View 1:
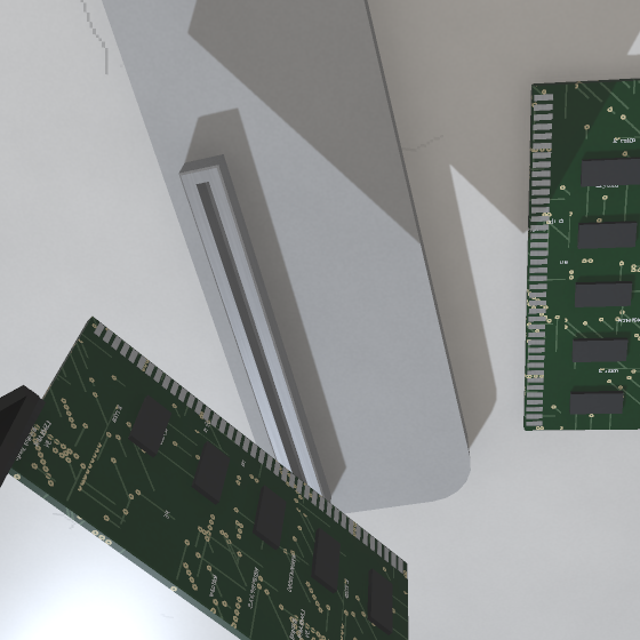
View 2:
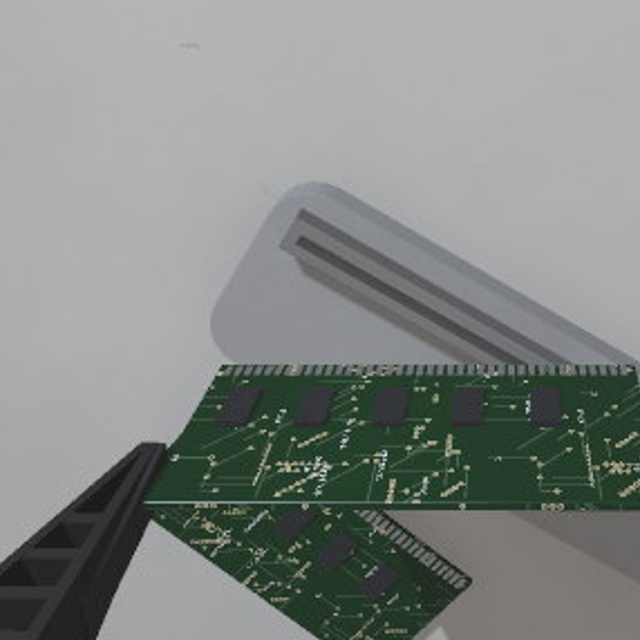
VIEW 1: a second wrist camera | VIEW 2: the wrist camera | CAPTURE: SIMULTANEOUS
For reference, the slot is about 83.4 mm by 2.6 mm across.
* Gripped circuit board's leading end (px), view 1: (255, 447)
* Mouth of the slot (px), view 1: (260, 359)
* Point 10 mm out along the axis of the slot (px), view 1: (253, 386)
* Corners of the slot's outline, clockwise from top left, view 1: (197, 188), (210, 186), (313, 503), (303, 505)
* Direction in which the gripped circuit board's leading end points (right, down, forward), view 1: [0.09, -0.43, 0.90]
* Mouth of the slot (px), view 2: (461, 332)
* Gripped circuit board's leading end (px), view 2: (427, 367)
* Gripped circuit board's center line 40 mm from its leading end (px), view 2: (405, 500)
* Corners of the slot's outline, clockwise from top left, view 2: (304, 236), (616, 414), (610, 422), (298, 246)
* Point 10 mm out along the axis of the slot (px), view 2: (459, 355)
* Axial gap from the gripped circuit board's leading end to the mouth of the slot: 21 mm
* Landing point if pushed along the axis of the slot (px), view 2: (435, 317)
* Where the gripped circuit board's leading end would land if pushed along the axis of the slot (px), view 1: (269, 384)
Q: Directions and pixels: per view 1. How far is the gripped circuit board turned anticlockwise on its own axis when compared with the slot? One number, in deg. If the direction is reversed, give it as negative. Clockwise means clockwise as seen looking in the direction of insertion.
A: +32.6
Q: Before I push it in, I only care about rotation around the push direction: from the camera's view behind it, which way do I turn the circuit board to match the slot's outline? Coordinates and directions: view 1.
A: Clockwise
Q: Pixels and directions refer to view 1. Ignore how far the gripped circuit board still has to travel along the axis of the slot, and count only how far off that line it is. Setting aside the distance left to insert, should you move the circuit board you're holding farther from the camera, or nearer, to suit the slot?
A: Nearer
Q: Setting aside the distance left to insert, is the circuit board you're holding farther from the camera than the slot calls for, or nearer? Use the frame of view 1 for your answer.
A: Farther
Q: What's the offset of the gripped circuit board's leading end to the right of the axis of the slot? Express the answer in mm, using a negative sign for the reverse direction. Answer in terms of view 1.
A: +3
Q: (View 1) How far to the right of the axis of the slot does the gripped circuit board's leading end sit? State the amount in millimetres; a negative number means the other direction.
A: +3
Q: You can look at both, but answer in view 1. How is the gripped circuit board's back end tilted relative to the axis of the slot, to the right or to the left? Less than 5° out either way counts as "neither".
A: neither
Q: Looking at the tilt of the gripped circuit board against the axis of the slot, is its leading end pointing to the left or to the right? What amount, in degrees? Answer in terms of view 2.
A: 0.0°
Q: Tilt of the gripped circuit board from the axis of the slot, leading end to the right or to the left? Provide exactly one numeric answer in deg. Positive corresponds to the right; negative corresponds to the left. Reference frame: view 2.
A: 0.0
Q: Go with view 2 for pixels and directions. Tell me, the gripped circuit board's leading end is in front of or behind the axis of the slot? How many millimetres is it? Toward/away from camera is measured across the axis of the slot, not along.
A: In front, 3 mm
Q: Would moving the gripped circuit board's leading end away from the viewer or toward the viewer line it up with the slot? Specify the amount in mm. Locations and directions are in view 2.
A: Away, 3 mm
